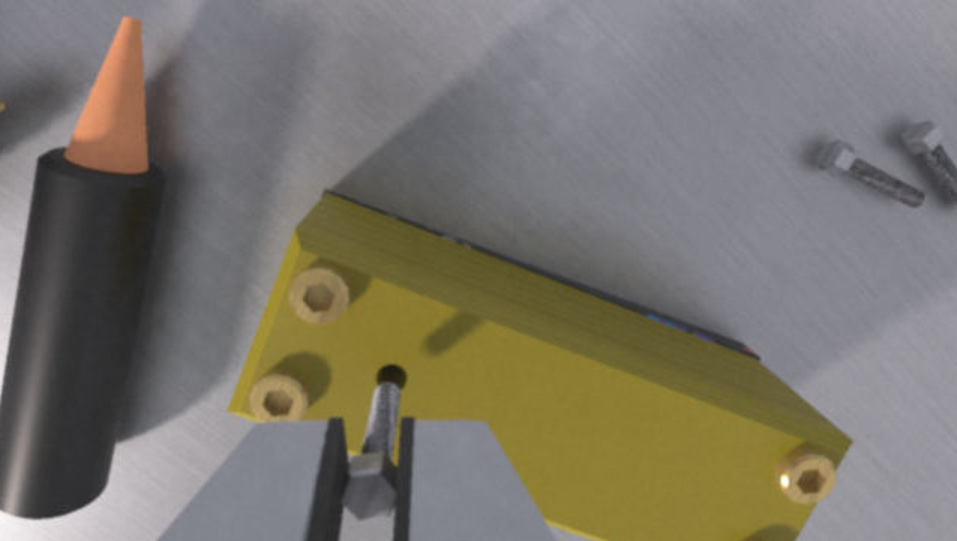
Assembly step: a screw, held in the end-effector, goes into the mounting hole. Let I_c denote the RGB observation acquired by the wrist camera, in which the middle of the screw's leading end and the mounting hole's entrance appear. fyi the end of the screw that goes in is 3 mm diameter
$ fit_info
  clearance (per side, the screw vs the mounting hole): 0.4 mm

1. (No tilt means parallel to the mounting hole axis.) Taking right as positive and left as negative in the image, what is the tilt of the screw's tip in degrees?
2°
